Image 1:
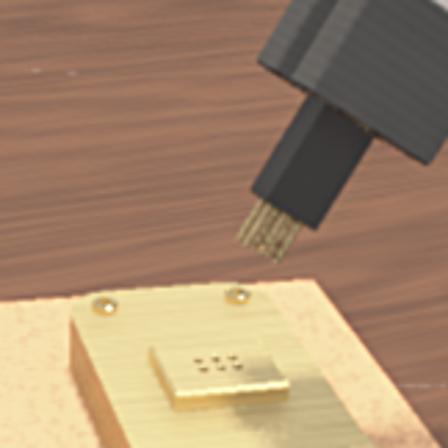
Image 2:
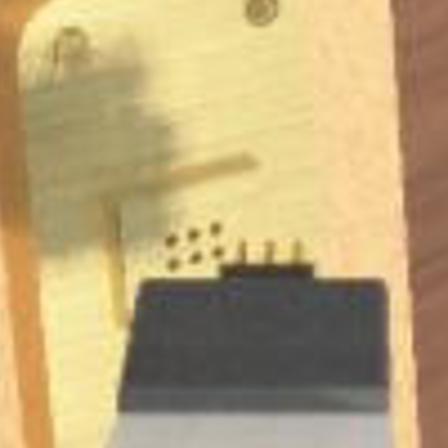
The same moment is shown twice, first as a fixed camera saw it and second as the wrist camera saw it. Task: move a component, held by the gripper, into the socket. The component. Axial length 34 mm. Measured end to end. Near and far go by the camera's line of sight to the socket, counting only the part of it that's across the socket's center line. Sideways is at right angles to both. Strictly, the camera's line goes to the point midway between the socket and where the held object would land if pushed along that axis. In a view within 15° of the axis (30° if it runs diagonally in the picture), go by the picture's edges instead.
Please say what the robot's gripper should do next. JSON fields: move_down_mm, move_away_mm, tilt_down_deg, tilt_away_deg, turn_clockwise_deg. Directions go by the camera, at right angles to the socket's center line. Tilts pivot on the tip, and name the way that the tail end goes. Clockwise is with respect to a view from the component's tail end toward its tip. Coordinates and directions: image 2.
{"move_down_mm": 3.0, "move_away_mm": 5.2, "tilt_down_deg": -27, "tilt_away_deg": 20, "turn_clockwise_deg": -2}

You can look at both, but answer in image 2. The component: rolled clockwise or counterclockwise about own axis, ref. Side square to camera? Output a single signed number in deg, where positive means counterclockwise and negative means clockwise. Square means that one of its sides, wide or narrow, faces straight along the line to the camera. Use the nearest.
5

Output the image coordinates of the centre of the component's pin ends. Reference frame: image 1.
[257, 251]

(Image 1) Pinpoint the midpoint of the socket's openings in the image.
[218, 363]

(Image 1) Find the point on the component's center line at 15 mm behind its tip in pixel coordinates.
[318, 152]

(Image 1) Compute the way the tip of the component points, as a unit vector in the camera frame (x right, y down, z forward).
[-0.51, 0.83, 0.23]

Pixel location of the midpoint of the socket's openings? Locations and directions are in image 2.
[195, 247]

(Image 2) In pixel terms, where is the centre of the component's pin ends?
[269, 255]

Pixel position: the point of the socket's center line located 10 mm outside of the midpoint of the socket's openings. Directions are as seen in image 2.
[241, 275]

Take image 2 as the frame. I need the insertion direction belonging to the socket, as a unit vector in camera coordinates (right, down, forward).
[-0.52, -0.12, 0.85]

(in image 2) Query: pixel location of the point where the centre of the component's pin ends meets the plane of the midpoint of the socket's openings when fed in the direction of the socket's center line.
[173, 199]

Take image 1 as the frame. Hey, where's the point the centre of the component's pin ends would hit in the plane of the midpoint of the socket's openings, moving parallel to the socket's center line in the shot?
[243, 382]

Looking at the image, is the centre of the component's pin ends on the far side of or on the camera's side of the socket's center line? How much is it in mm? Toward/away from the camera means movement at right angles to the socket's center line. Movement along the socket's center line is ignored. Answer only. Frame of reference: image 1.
Camera's side, 5 mm
